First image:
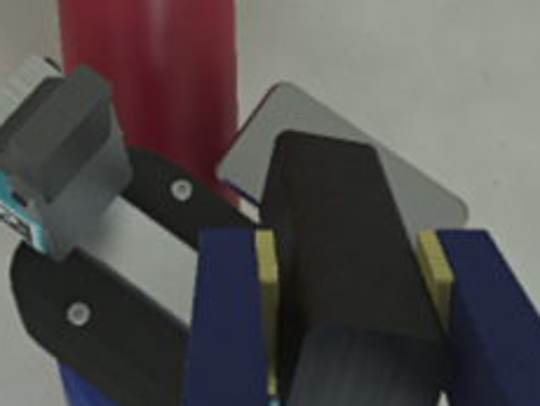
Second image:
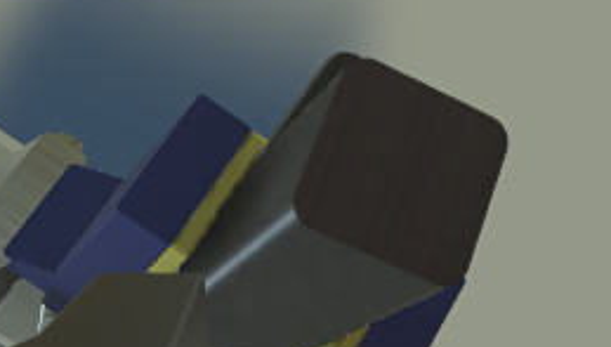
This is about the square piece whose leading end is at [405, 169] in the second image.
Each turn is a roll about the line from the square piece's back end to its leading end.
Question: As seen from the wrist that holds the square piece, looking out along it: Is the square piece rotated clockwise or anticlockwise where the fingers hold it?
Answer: clockwise
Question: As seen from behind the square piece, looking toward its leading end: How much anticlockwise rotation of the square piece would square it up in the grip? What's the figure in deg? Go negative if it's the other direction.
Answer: 11.0
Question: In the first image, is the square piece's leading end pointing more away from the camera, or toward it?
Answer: away
